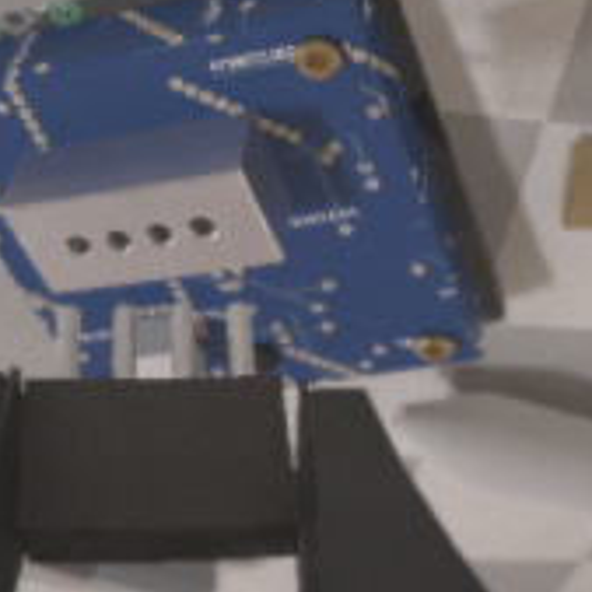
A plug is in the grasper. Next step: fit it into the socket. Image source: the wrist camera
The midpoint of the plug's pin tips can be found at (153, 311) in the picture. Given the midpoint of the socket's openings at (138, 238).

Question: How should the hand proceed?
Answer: Swing the plug's tail end 11° left, pivoting on its leading end. Roll it 21° counterclockwise, as seen from its tail end. Shift the plug 3.2 mm left and 13.0 mm away from the camera. Then push it straight in.

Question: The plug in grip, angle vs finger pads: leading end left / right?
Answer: Left

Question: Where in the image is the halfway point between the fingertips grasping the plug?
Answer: (161, 440)

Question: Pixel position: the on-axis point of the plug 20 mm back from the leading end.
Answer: (158, 504)

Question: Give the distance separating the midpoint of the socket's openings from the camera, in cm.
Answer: 12.9 cm

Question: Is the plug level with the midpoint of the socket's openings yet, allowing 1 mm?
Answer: No

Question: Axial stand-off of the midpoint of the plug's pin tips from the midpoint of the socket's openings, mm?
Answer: 20.4 mm

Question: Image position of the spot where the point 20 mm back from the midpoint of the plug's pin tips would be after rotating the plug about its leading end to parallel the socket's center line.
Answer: (110, 495)

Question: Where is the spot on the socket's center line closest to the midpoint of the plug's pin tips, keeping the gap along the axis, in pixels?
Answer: (100, 382)

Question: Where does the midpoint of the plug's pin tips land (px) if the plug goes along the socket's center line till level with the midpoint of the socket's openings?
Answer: (189, 165)
